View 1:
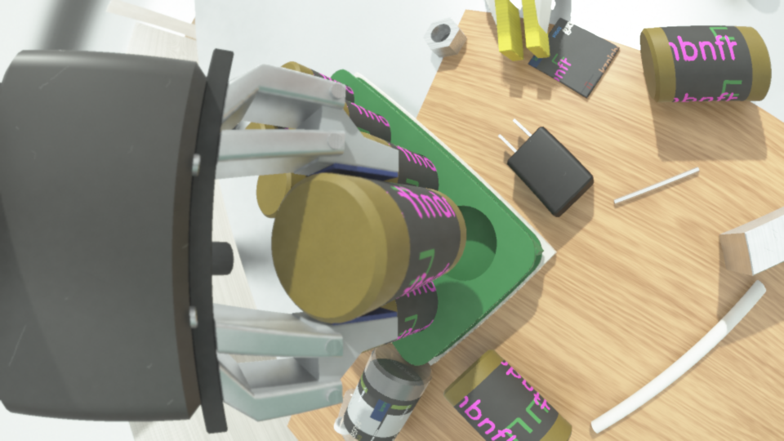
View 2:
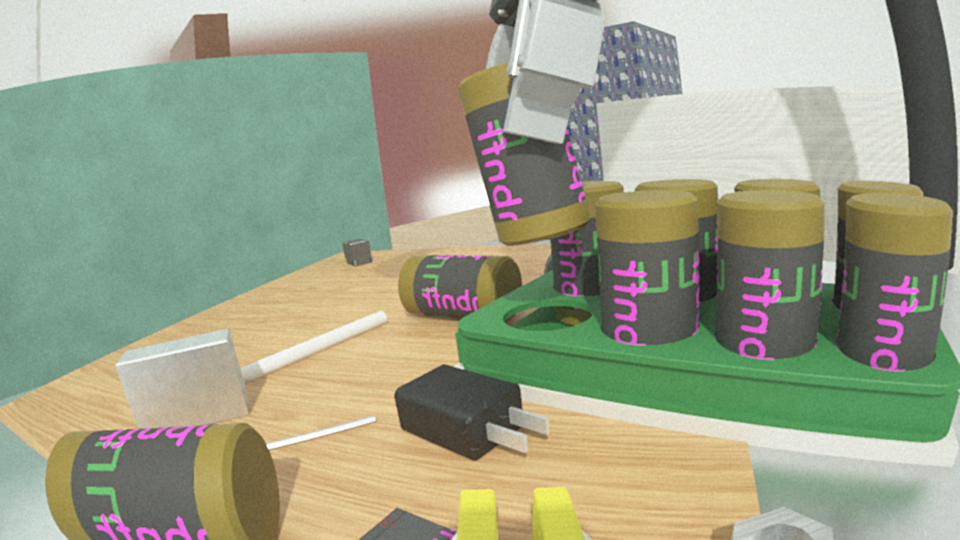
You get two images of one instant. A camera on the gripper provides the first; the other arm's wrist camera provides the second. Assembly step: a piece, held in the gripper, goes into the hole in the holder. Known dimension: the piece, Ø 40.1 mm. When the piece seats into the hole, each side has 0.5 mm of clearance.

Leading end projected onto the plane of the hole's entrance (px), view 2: x=552, y=316
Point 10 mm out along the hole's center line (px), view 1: x=452, y=243
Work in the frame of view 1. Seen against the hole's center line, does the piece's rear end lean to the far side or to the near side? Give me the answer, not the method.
Near side
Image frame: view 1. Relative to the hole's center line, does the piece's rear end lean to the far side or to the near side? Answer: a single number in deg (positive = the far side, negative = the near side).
-8
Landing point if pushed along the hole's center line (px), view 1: x=459, y=235
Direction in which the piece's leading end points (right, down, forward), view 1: [0.48, -0.02, 0.88]
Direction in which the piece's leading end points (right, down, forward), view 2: [0.26, 0.95, 0.17]
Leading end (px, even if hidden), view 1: x=424, y=233
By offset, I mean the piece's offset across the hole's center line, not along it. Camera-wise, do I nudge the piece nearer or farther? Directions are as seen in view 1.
nearer
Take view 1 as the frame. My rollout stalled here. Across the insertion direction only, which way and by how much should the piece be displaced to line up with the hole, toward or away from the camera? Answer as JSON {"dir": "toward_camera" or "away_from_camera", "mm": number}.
{"dir": "toward_camera", "mm": 1.0}
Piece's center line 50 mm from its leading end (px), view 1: x=360, y=243
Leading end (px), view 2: x=545, y=233
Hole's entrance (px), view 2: x=547, y=314
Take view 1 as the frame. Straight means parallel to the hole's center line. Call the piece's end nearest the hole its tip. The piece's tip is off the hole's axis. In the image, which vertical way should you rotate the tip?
Down
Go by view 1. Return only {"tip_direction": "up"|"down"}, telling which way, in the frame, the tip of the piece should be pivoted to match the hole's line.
{"tip_direction": "down"}
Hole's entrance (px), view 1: x=460, y=243
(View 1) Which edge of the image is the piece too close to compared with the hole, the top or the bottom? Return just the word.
top
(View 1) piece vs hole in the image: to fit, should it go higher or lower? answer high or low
low
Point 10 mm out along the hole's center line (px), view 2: x=546, y=293
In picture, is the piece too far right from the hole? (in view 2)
Yes
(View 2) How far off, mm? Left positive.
-1.9 mm
